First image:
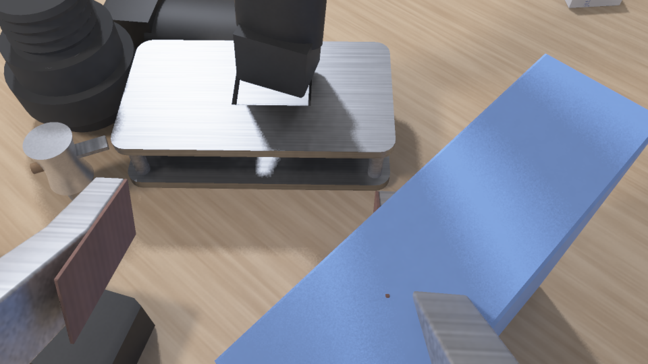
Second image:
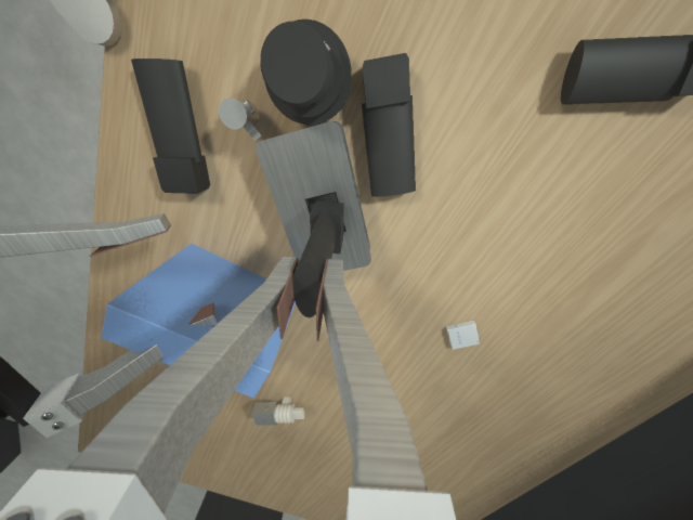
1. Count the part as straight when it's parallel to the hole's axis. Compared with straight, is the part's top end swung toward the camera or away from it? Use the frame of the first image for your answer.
The top end is swung toward the camera.

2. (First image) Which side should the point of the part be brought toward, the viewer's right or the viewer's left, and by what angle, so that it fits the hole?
The viewer's right, 4°

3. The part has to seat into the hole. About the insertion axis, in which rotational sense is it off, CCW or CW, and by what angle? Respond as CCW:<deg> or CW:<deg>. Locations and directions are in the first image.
CW:16

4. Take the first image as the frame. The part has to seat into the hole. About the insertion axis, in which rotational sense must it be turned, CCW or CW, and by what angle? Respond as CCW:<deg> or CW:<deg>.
CCW:16

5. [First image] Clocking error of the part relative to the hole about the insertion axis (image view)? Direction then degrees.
CW 16 deg

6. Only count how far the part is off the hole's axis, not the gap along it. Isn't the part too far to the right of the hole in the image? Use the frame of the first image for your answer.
Yes

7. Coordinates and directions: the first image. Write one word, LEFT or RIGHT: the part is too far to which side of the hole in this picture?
RIGHT

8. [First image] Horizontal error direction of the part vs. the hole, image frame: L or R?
R

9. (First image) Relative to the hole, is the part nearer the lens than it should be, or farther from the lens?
Farther

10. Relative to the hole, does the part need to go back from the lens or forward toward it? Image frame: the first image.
Forward toward the lens, 2 mm.

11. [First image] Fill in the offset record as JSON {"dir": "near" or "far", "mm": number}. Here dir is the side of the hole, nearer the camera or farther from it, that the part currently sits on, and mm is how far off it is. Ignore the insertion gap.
{"dir": "far", "mm": 2}
